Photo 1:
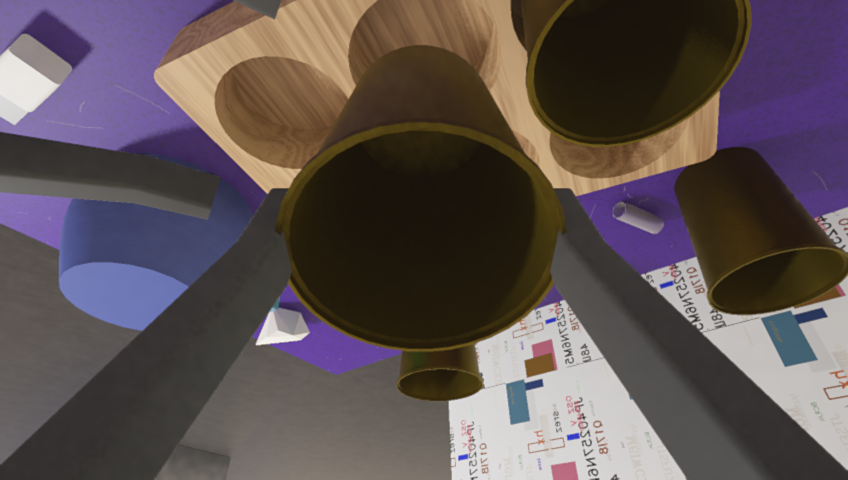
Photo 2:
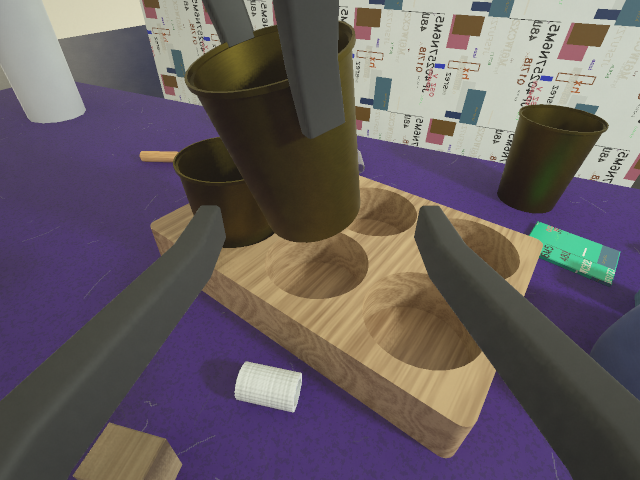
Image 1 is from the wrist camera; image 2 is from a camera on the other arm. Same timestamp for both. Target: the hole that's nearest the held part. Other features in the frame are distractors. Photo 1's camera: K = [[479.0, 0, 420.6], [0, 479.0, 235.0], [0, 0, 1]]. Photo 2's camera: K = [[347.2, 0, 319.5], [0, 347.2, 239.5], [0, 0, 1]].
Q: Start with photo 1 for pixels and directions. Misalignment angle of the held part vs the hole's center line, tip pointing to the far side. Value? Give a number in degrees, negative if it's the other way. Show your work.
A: Tip at (421, 117)
50 mm back along its center line: (421, 192)
If it were straight, that would be at (421, 227)
The difference has a component of 30.5 px to the near side
At about 2.41 px/mm, that's 30.5 / 2.41 = 12.7 mm
Its back end leans asin(12.7 / 50) = 15° that way, so its tip points to the far side
=> 15
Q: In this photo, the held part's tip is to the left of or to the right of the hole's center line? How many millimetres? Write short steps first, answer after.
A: Tip at (421, 117), hole at (424, 63)
Gap along the axis ≈ 39.6 mm
Pushed straight in, it lands at (420, 55)
Its miss has a component of 4.2 px left
Scale that way ≈ 2.47 px/mm
Offset = 4.2 / 2.47 = 1.7 mm
=> Left, 1.7 mm
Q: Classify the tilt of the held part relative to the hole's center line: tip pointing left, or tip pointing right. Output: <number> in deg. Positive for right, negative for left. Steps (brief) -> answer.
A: Tip at (421, 117)
50 mm back along its center line: (421, 192)
If it were straight, that would be at (421, 227)
The difference has a component of 0.2 px left
At about 3.62 px/mm, that's 0.2 / 3.62 = 0.1 mm
Its back end leans asin(0.1 / 50) = 0° that way
=> 0
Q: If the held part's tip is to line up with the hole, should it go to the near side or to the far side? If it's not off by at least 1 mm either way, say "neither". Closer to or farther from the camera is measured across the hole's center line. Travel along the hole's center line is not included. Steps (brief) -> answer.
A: Photo 1: tip at (421, 117), hole at (424, 63)
Photo 2: tip at (313, 207), hole at (316, 259)
Let g be the gap along the axis, d the offset away from photo 1's camera, and s the offset to the right in photo 1
s ≈ -1.7 mm
In photo 1 it looks 17.8 mm out along the axis: 0.53 g + 0.85 d + 0.01 s = 17.8
In photo 2 it looks -2.2 mm across the axis (right is positive): 0.86 d - 0.51 s = -2.2
Solving: g = 39.3 mm, d = -3.6 mm
=> Far side
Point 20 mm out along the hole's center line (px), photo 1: (425, 92)
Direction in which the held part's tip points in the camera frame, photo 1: [0.00, -0.60, 0.80]
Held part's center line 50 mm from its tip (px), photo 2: (288, 119)
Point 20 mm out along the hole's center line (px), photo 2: (317, 233)
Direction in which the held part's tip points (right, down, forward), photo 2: [0.20, 0.67, 0.71]
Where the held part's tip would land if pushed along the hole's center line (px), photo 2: (313, 263)
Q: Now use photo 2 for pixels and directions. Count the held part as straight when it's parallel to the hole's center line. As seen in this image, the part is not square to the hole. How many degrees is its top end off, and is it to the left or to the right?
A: 13 degrees, to the left
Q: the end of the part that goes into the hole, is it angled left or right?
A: right
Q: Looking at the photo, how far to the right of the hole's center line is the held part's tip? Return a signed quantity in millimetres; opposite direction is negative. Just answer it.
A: -2.2
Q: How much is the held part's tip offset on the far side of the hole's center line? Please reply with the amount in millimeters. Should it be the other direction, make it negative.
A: -3.3
